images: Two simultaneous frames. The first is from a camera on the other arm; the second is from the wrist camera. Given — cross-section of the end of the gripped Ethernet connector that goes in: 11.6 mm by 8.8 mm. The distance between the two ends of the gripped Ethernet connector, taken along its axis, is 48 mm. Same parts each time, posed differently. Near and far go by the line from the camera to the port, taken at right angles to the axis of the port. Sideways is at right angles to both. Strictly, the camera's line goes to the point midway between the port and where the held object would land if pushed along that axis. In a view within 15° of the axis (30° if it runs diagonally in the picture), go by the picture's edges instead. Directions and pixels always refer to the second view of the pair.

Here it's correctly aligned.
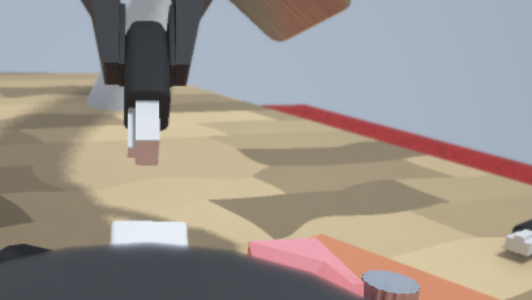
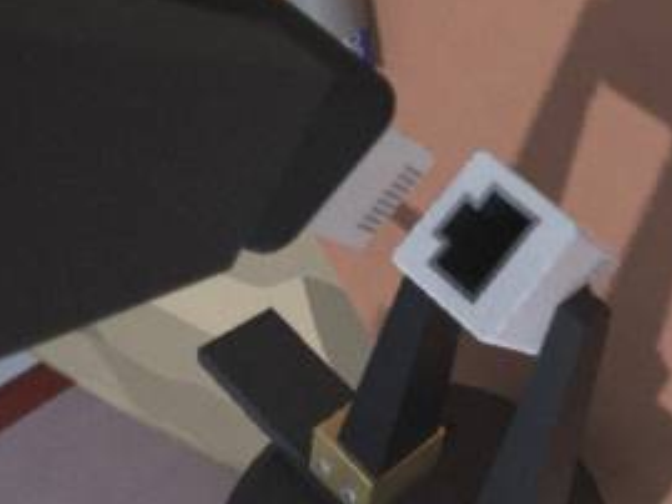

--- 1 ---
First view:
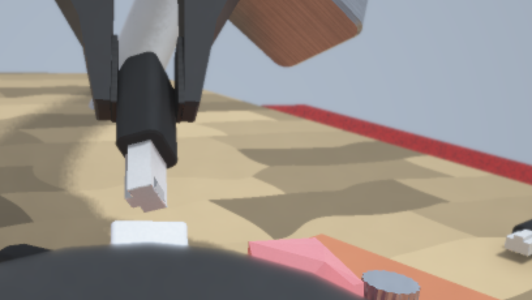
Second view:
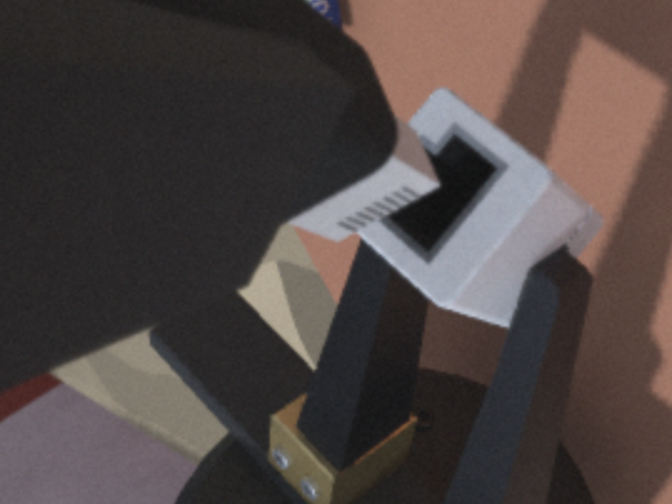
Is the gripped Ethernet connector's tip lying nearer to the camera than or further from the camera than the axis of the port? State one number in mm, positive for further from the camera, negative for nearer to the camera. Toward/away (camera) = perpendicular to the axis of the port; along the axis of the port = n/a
0.5
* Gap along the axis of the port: 10.9 mm

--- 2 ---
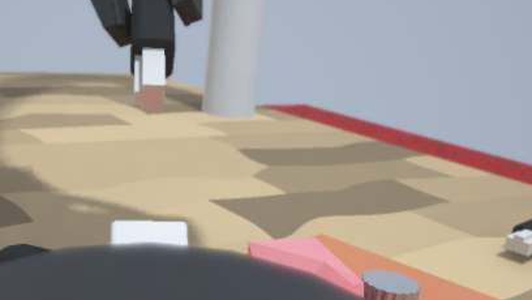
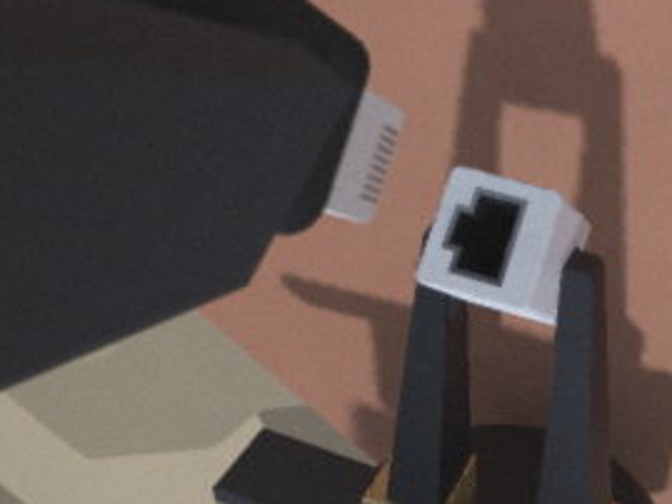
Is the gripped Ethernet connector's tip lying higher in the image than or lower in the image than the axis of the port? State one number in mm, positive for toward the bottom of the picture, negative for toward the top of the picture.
1.6
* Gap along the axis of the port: 48.5 mm

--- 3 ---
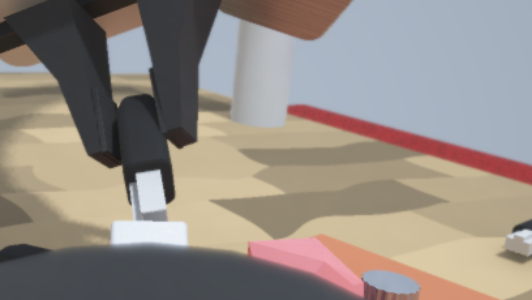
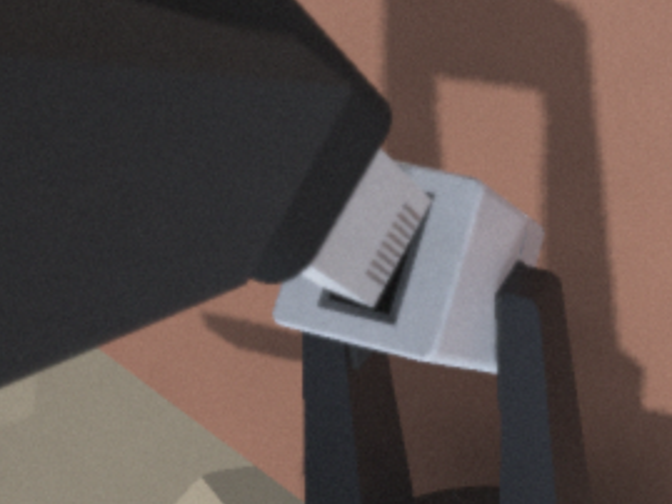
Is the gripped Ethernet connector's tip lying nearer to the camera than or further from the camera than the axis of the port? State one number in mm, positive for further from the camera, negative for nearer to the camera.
-2.1
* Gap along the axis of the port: 4.6 mm
